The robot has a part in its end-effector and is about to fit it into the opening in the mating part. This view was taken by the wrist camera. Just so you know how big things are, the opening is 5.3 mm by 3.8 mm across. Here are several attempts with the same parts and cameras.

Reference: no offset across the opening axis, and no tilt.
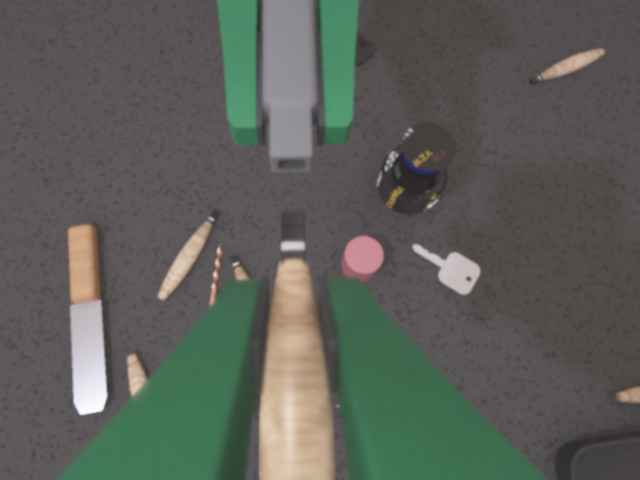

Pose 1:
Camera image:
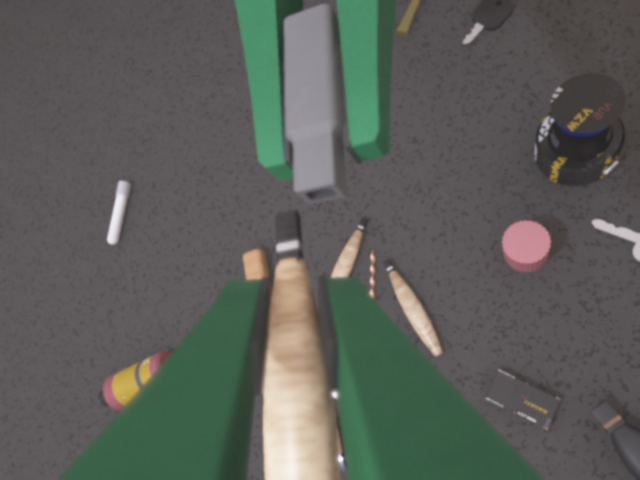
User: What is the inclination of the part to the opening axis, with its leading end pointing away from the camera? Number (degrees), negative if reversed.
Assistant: 3
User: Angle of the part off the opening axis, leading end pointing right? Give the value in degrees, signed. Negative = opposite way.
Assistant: -2
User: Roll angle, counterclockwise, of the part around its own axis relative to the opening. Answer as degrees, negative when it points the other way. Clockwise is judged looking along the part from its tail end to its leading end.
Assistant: -5

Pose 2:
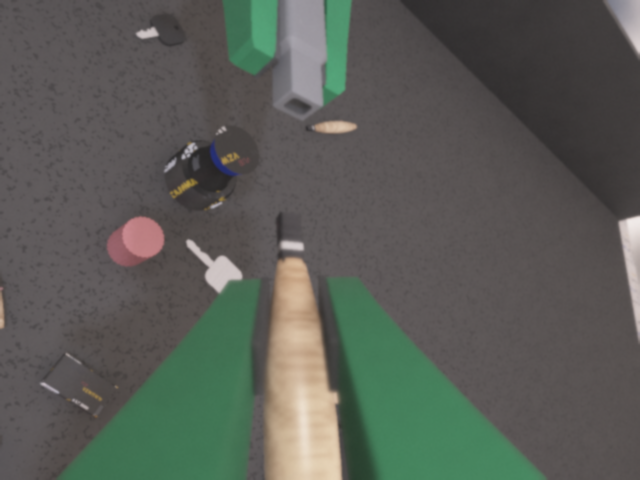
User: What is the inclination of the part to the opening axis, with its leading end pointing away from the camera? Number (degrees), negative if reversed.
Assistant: 5
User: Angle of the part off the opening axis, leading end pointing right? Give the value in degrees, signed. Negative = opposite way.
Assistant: -2
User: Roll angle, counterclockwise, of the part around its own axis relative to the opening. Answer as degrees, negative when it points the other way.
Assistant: 19

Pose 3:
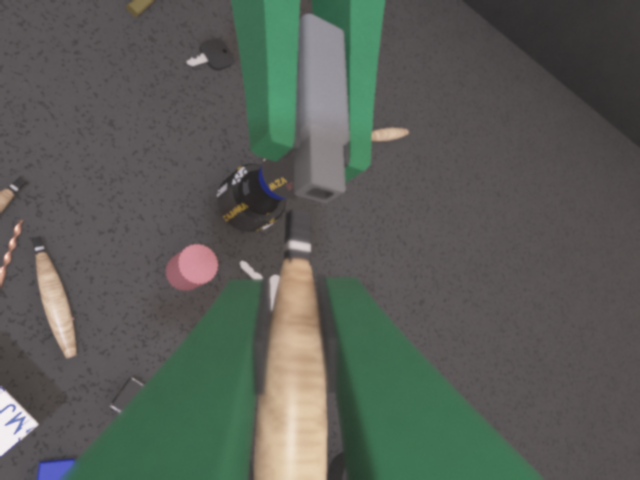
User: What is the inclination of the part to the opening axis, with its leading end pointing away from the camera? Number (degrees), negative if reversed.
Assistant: 0
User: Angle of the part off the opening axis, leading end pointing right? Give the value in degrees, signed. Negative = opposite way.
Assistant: 2
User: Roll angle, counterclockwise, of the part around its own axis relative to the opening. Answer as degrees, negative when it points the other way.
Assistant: 6

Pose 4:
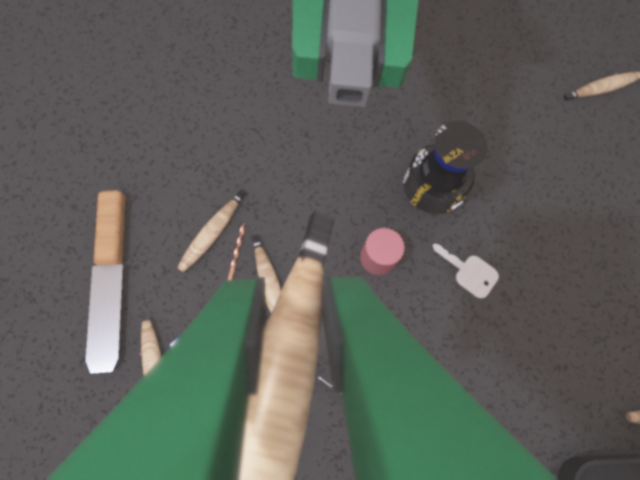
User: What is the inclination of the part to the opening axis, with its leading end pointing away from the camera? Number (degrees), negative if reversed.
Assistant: 2
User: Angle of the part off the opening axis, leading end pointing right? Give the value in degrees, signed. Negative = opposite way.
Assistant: 9
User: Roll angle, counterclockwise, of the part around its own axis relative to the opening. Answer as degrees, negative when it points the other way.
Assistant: -18

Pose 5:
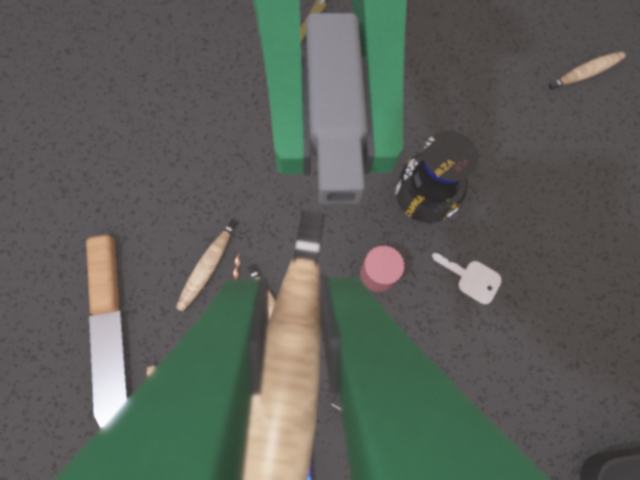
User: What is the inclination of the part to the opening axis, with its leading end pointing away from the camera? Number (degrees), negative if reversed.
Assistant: 1
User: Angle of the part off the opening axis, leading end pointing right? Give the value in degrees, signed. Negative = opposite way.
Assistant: 10
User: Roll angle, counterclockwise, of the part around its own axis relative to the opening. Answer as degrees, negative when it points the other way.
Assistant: -1

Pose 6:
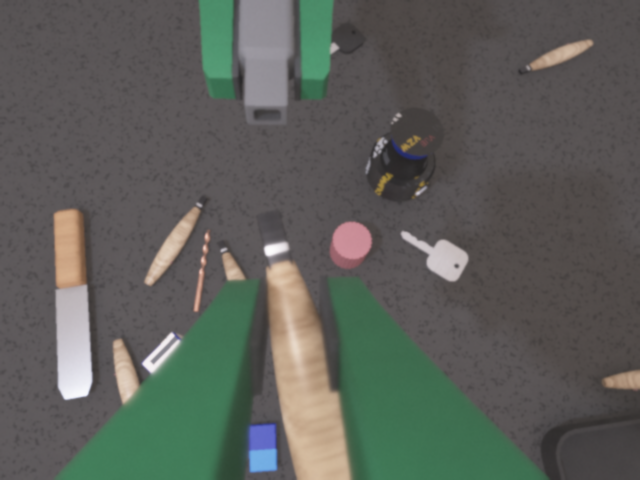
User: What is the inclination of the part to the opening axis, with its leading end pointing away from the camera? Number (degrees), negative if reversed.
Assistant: -8
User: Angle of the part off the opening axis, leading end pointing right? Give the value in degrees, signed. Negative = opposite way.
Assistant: -14
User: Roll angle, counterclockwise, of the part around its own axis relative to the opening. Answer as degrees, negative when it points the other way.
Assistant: 1
